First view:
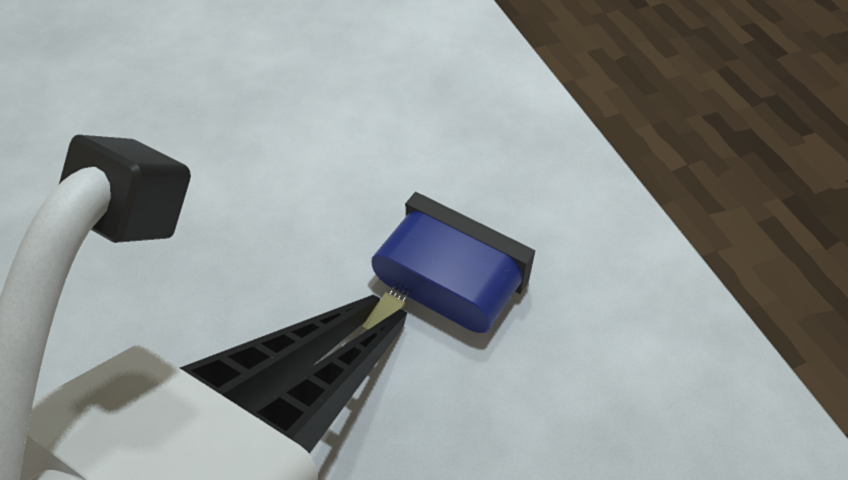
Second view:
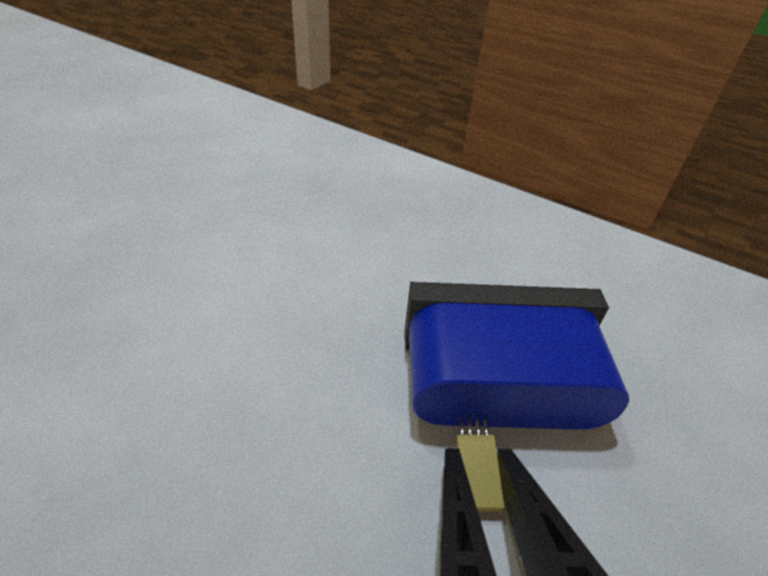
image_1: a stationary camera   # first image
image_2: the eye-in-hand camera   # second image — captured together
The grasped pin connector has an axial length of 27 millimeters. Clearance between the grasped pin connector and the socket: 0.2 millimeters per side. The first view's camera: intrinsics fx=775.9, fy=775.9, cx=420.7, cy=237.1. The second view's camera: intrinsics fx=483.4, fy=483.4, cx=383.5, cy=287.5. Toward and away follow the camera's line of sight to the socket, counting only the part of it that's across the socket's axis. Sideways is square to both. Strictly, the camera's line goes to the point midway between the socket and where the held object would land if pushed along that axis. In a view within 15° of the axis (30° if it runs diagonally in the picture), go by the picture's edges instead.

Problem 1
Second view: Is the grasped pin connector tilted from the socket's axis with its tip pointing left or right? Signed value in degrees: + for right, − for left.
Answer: 1
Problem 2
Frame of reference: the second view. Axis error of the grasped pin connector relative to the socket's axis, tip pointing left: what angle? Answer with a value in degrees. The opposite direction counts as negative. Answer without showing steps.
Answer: -1
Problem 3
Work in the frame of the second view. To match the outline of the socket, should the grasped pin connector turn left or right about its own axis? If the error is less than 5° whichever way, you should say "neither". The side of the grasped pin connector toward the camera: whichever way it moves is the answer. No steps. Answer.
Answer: neither
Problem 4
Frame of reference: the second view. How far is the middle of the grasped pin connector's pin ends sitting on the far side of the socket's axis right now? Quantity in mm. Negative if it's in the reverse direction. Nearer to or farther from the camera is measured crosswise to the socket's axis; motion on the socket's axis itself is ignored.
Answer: -0.2
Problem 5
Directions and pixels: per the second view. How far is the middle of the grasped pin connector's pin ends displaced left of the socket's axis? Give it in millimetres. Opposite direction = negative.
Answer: 0.7
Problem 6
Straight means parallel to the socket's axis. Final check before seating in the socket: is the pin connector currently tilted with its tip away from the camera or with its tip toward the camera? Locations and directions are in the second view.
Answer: It is tilted with its tip 9° toward the camera.
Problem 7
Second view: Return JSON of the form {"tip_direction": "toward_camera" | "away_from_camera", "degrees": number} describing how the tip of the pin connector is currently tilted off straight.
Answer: {"tip_direction": "toward_camera", "degrees": 9}
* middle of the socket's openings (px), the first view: [404, 287]
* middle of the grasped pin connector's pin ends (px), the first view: [402, 289]
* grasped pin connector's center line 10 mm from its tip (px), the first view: [391, 305]
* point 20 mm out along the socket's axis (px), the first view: [381, 317]
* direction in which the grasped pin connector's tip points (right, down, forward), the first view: [0.52, -0.77, 0.38]
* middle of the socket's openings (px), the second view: [474, 415]
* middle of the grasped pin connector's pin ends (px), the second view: [472, 419]
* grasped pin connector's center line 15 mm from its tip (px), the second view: [478, 467]
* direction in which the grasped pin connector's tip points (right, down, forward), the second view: [0.00, -0.80, 0.60]
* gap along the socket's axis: 1.2 mm
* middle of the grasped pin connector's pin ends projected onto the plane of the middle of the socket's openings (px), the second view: [472, 415]
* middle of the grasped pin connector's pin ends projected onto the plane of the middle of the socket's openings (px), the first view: [403, 287]
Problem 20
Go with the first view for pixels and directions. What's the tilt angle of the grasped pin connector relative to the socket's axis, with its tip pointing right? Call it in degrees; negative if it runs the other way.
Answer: -4
